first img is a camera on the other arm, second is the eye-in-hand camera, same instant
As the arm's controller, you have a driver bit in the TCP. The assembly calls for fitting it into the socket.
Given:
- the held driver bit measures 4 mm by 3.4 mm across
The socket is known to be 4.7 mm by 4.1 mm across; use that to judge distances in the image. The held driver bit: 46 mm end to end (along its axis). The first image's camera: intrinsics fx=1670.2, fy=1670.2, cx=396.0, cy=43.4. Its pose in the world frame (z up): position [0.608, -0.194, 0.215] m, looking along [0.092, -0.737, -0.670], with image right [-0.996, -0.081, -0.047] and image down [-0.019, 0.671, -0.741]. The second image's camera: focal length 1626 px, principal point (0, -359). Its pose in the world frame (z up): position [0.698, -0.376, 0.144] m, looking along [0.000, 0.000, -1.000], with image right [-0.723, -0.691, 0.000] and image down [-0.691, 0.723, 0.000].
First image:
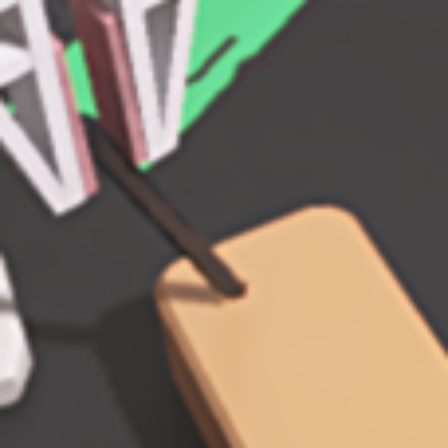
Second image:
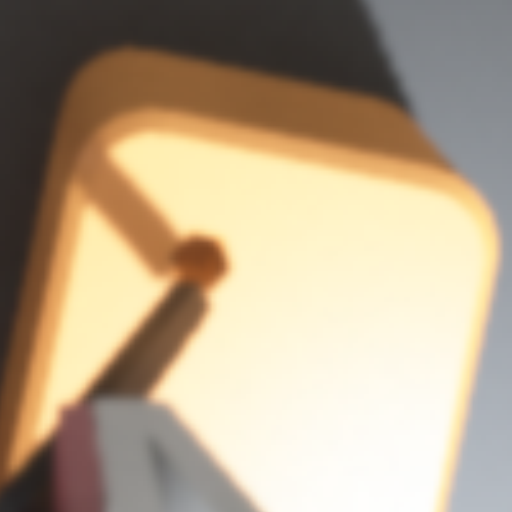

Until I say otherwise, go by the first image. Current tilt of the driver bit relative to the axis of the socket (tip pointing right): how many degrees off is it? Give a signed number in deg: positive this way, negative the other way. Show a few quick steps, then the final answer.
Tip at (231, 288)
30 mm back along its center line: (135, 184)
If it were straight, that would be at (206, 146)
The difference has a component of 76.2 px left
At about 7.46 px/mm, that's 76.2 / 7.46 = 10.2 mm
Its back end leans asin(10.2 / 30) = 20° that way, so its tip points right
Answer: 20
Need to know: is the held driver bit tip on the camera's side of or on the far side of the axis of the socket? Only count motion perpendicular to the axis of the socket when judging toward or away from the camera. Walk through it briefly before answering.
The first image: tip at (231, 288), socket at (232, 288)
The second image: tip at (188, 303), socket at (200, 262)
Let g be the gap along the axis, d the offset away from the first image's camera, and s the offset to the right in the first image
s ≈ -0.2 mm
In the first image it looks 0.1 mm out along the axis: 0.65 g + 0.76 d = 0.1
In the second image it looks 2.5 mm out along the axis: 0.37 g - 0.66 d + 0.66 s = 2.5
Solving: g = 2.9 mm, d = -2.4 mm
Answer: Camera's side
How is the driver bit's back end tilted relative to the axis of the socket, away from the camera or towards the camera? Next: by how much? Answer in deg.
Towards, 6 degrees
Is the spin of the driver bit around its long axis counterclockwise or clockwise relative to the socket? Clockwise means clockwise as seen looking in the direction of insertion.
Counterclockwise
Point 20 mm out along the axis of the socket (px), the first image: (217, 198)
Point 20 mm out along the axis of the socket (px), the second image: (239, 381)
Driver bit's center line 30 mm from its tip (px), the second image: (63, 465)
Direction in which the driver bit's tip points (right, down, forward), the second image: [0.35, 0.07, 0.94]
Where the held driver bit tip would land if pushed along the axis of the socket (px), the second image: (183, 288)
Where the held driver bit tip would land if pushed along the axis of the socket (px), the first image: (233, 301)
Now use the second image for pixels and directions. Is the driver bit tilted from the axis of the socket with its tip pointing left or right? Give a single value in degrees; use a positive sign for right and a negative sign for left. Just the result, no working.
18
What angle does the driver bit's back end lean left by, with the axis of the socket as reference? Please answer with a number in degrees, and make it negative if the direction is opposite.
18
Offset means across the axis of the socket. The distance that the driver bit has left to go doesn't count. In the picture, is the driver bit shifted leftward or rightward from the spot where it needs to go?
It's shifted leftward.
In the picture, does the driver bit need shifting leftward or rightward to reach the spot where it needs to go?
It needs shifting rightward.
